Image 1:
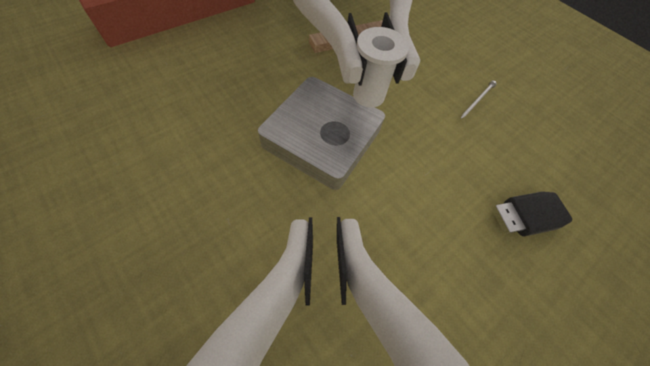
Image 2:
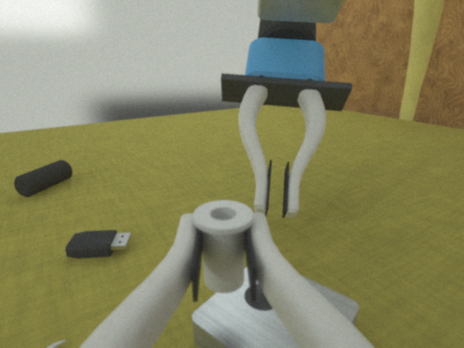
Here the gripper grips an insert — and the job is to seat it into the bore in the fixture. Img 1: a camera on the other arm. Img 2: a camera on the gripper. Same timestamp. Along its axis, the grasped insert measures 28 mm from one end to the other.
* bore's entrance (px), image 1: (335, 133)
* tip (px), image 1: (368, 95)
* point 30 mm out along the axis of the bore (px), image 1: (342, 89)
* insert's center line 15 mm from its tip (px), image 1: (375, 70)
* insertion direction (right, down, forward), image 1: [-0.07, 0.48, 0.88]
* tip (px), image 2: (224, 278)
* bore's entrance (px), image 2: (262, 296)
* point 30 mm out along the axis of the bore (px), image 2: (265, 237)
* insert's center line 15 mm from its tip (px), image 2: (223, 245)
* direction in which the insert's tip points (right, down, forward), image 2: [0.01, 0.93, 0.37]
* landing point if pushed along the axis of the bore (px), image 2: (224, 312)
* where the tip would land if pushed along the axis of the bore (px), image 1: (362, 118)

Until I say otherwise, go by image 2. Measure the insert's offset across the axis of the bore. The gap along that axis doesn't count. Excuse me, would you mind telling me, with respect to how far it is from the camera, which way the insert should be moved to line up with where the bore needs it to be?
Farther from the camera

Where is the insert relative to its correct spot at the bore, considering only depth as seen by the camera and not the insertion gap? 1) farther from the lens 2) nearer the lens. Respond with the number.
2
